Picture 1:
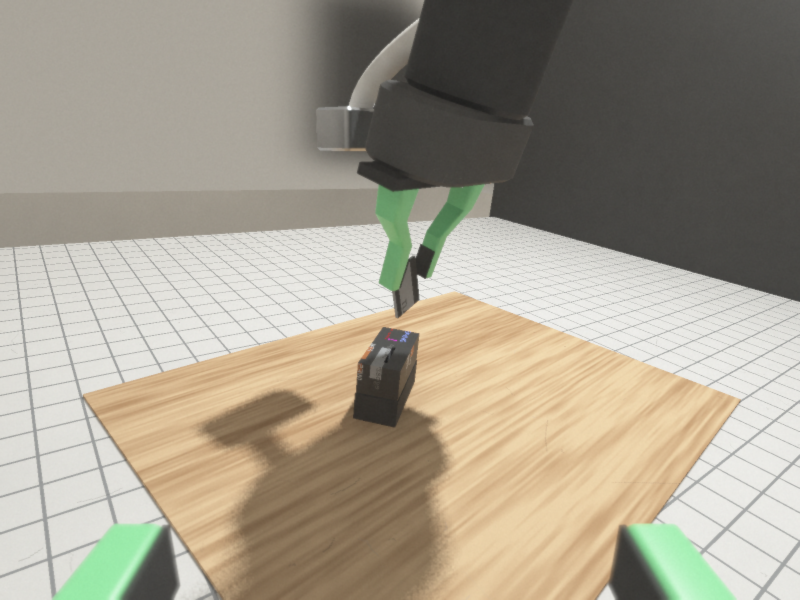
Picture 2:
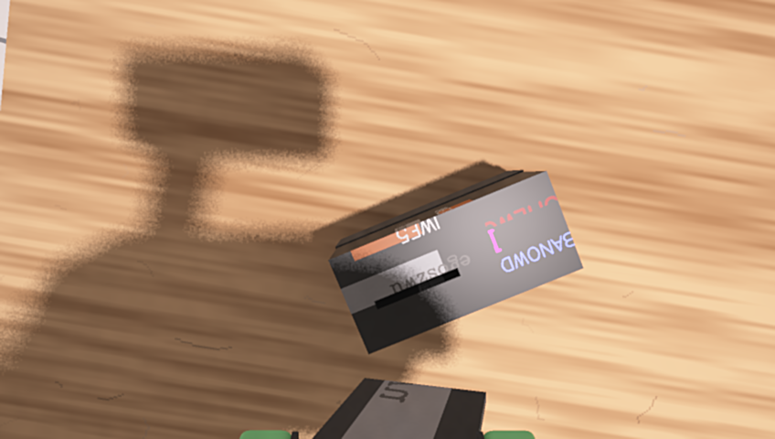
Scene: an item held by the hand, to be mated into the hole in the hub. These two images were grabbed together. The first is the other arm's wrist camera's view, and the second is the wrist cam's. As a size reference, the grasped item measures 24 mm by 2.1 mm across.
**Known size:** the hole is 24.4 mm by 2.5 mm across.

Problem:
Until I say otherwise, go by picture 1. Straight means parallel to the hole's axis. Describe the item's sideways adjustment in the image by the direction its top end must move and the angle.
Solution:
Right, 11°
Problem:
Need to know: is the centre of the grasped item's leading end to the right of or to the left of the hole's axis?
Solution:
right
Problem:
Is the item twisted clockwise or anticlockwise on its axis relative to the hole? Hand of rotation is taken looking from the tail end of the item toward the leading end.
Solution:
clockwise
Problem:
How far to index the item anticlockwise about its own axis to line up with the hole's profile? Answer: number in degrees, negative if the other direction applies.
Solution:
22
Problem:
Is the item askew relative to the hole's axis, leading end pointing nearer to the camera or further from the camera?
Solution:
further
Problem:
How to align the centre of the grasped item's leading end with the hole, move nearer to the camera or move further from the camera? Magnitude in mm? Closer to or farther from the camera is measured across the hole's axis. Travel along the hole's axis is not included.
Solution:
7.0 mm further
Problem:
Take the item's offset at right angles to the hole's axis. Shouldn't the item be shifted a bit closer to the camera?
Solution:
No
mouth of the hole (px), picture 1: [389, 354]
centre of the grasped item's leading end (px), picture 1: [407, 308]
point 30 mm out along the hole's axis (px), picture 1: [393, 313]
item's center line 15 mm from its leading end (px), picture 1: [405, 288]
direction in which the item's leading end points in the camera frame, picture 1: [0.11, 0.84, 0.53]
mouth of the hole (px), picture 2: [417, 288]
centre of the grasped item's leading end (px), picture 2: [423, 389]
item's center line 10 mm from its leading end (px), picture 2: [411, 412]
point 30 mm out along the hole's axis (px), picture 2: [426, 322]
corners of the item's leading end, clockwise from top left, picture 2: [364, 377], [486, 391], [486, 402], [364, 387]
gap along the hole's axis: 36.9 mm
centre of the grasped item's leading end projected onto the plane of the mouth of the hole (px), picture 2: [413, 328]
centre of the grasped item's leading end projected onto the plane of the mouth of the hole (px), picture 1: [402, 361]
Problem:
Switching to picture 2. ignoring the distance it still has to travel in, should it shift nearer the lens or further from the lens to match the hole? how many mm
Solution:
nearer the lens, 10.7 mm
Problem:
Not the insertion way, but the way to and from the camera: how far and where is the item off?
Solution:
10.7 mm too far from the camera
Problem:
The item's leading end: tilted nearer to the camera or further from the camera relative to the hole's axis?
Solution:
further
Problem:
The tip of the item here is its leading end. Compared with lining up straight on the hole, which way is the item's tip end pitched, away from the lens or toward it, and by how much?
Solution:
Away from the lens, 6°
